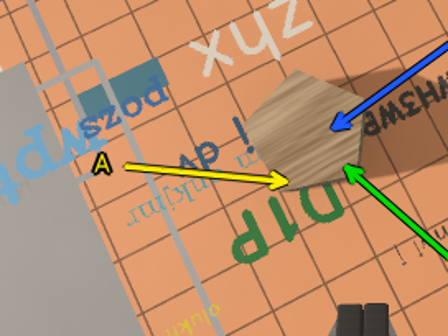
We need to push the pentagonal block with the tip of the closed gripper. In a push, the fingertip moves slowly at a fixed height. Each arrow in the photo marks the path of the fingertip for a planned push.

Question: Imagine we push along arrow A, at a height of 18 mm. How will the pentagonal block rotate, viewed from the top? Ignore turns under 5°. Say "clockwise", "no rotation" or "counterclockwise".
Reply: counterclockwise

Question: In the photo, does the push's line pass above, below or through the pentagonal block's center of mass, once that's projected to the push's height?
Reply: Below it

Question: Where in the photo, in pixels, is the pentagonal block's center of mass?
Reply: (312, 135)

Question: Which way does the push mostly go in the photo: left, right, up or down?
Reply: right
